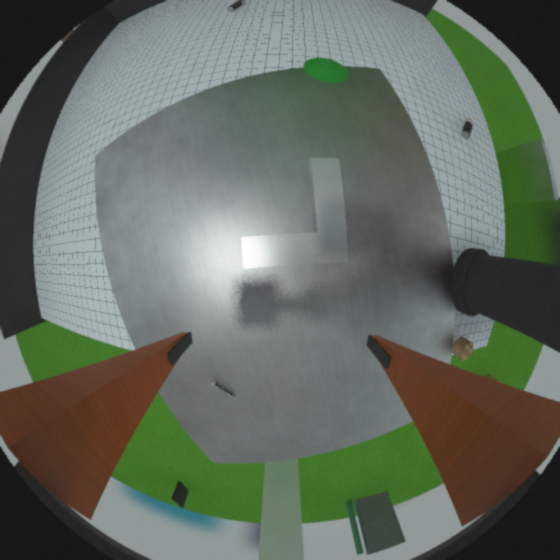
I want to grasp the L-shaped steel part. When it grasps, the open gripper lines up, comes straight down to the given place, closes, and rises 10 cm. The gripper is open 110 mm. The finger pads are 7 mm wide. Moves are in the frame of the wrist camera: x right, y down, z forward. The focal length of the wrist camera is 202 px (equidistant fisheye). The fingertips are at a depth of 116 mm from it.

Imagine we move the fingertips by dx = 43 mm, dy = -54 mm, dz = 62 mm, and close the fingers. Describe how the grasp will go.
A finger hits the L-shaped steel part on the way in.

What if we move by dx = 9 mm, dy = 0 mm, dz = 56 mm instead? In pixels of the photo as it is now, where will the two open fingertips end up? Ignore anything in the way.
(227, 321) and (350, 322)

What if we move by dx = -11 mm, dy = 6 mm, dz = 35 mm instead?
(198, 332) and (335, 336)

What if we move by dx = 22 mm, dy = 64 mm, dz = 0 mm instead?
(232, 421) and (381, 414)

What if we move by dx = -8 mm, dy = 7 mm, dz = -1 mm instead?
(181, 347) and (354, 352)

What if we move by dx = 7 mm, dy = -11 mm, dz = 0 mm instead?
(201, 321) and (378, 322)

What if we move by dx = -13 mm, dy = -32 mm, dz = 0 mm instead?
(172, 285) and (349, 289)

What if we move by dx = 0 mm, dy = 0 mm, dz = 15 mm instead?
(200, 331) and (358, 334)

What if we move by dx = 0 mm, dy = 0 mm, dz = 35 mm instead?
(210, 325) and (349, 328)
